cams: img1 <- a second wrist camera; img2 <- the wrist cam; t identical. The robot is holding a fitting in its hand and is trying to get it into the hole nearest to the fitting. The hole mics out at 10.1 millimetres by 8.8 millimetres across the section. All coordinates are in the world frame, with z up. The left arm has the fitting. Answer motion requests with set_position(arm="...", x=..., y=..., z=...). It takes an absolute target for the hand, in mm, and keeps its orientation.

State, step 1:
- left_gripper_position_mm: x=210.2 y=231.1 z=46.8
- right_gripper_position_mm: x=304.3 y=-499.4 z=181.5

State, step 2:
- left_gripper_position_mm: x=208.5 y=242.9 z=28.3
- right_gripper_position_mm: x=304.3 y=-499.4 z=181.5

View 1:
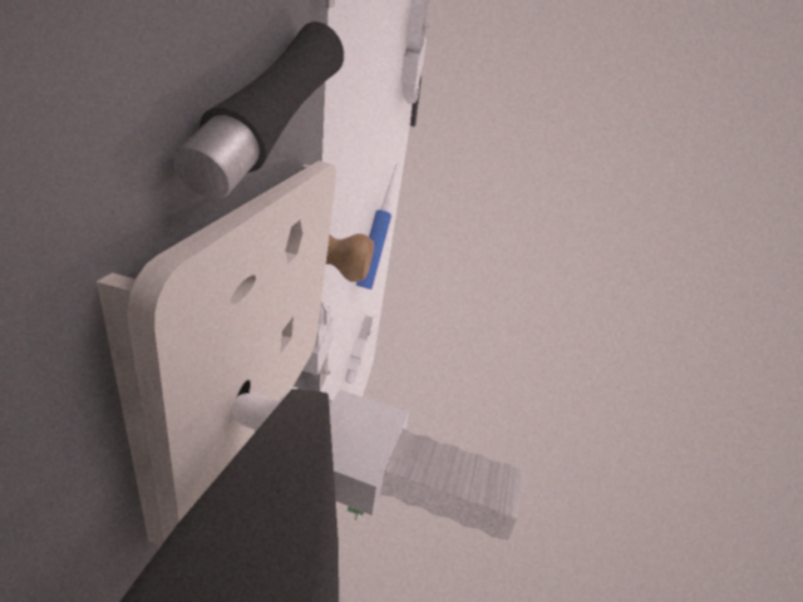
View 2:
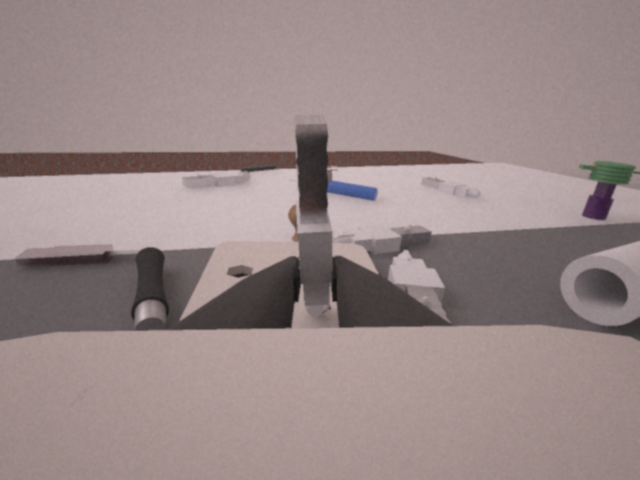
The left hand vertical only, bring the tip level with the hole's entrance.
set_position(arm="left", x=208.5, y=242.9, z=27.7)
